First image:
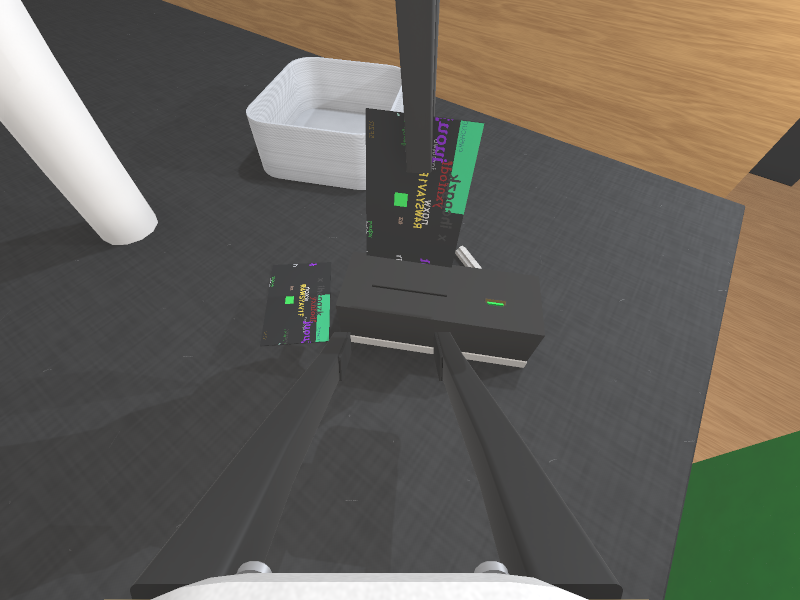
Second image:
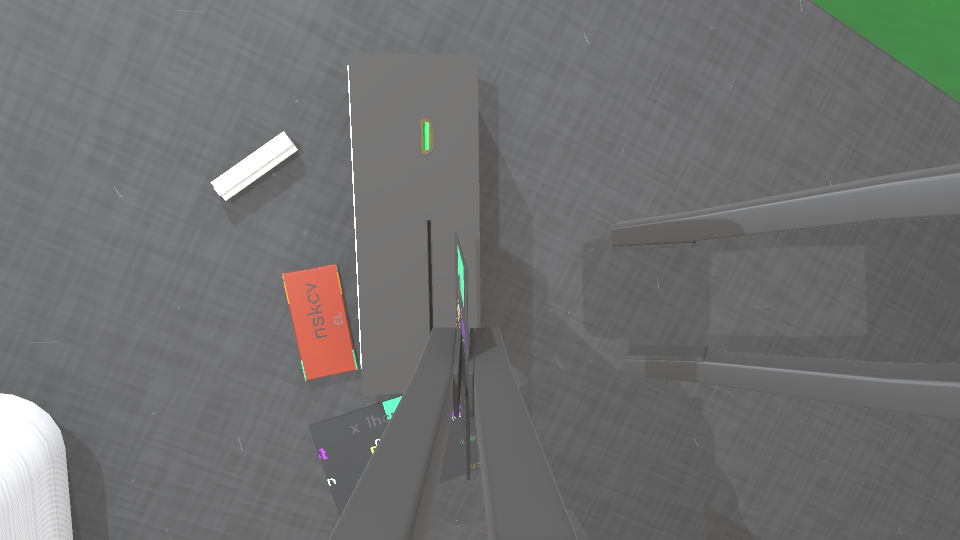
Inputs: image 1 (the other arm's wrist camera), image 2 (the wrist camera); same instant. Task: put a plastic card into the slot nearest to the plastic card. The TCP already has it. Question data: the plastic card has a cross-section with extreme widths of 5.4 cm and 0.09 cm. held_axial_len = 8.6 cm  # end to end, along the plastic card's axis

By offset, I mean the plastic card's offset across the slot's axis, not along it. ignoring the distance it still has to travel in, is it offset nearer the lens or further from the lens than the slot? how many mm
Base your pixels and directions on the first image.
nearer the lens, 5.4 mm
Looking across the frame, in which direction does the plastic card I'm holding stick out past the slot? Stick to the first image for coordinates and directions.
To the left.
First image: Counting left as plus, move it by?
-1.4 mm
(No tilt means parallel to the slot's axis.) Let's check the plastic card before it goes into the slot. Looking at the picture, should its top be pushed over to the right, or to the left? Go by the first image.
Left
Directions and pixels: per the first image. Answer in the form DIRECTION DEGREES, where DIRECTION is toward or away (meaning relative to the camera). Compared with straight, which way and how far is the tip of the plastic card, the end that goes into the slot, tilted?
toward 7
